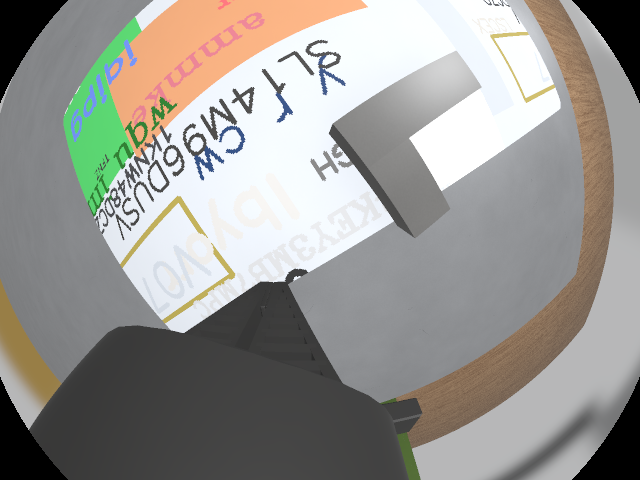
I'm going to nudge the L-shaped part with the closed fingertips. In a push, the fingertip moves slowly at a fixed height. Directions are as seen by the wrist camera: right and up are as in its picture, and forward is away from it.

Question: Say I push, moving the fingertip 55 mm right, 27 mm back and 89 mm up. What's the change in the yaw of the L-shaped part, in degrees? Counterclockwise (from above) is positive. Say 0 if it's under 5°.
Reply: -27
